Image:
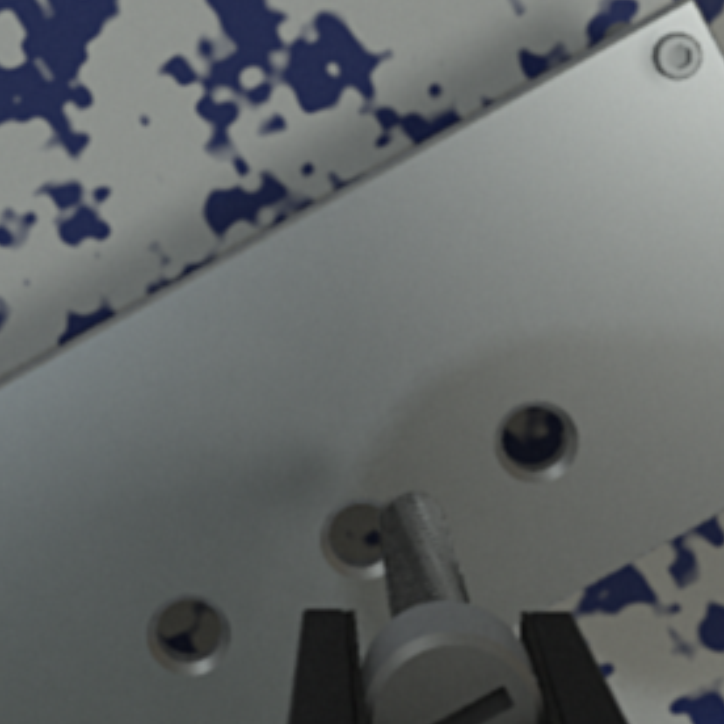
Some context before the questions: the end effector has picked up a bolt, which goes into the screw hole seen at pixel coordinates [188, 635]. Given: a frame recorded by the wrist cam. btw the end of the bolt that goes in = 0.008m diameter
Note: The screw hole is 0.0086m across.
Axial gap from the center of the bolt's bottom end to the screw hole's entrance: 23.6 mm
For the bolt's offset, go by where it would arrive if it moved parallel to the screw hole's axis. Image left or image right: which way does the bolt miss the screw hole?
Image right
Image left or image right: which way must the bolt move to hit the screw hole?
Image left
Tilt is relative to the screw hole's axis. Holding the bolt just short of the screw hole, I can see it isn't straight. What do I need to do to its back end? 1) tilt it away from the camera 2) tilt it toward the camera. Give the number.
1
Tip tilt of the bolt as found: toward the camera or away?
As found, the tip is tilted 2° away from the camera.
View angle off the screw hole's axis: 24°
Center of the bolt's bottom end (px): (411, 522)
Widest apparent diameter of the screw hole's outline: 66 px
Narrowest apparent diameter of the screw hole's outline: 64 px
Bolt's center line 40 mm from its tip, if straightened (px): (457, 689)
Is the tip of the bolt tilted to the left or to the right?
The tip is tilted to the right.
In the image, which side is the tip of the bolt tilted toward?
Right
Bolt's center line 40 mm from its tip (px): (443, 673)
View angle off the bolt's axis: 19°
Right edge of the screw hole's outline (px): (222, 632)
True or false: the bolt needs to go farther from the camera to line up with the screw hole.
True
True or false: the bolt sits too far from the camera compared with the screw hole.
False
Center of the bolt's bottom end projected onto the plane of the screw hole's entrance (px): (392, 455)
